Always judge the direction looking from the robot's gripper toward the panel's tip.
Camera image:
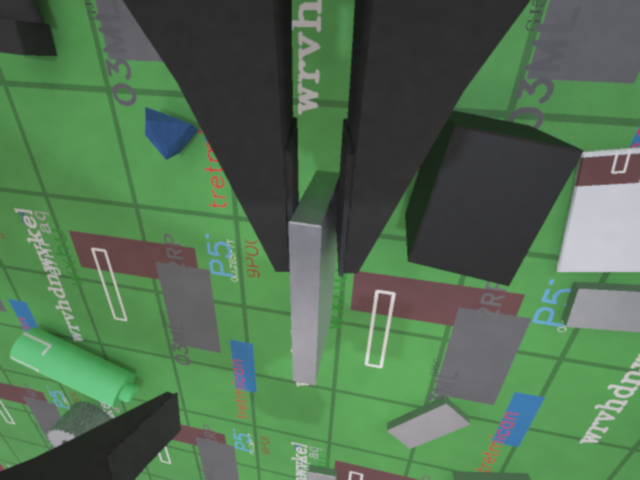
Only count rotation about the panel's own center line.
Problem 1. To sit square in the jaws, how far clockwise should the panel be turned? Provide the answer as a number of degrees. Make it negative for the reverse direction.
-11.3
